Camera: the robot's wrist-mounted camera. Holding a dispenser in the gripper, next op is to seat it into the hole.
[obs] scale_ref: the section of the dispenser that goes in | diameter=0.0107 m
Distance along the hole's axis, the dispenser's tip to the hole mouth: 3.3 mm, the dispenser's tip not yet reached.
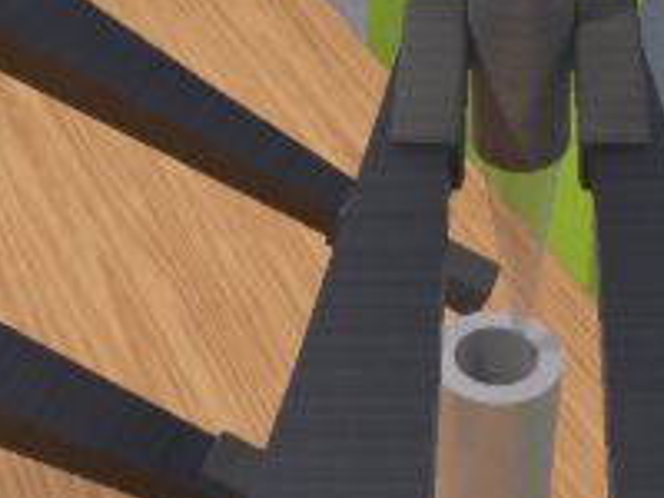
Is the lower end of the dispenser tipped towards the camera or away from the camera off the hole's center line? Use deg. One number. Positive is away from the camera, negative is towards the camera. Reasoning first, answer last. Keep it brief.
Lower end at (521, 335)
50 mm back along its center line: (521, 48)
If it were straight, that would be at (545, 21)
The difference has a component of 25.8 px towards the camera
At about 4.11 px/mm, that's 25.8 / 4.11 = 6.3 mm
Its tail end leans asin(6.3 / 50) = 7° that way, so its lower end points away from the camera
Answer: 7
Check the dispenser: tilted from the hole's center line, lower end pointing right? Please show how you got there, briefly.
Lower end at (521, 335)
50 mm back along its center line: (521, 48)
If it were straight, that would be at (545, 21)
The difference has a component of 22.2 px left
At about 8.26 px/mm, that's 22.2 / 8.26 = 2.7 mm
Its tail end leans asin(2.7 / 50) = 3° that way, so its lower end points right
Answer: Yes
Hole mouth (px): (496, 355)
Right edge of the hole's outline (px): (539, 358)
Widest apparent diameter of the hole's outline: 86 px
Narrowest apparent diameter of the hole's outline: 59 px
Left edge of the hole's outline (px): (453, 352)
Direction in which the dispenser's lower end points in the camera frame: [0.00, 0.81, 0.58]
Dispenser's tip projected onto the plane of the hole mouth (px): (519, 353)
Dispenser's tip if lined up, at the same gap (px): (497, 337)
